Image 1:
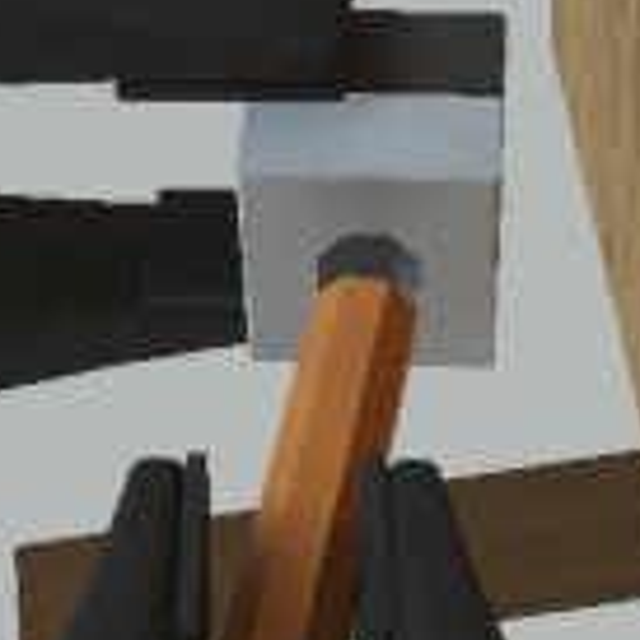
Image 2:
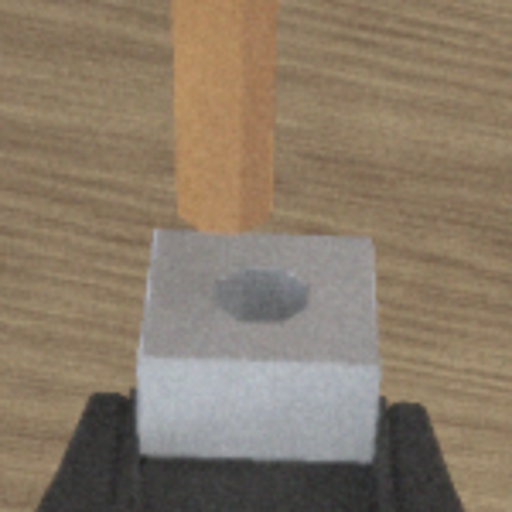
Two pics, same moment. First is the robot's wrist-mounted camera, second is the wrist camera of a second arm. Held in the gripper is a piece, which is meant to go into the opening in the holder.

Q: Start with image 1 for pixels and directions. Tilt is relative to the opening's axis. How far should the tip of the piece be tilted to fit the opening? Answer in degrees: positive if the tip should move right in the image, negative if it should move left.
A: -5°

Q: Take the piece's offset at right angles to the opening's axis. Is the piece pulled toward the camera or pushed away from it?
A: pulled

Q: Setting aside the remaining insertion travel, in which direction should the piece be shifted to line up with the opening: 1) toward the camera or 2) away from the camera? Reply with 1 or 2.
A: 2
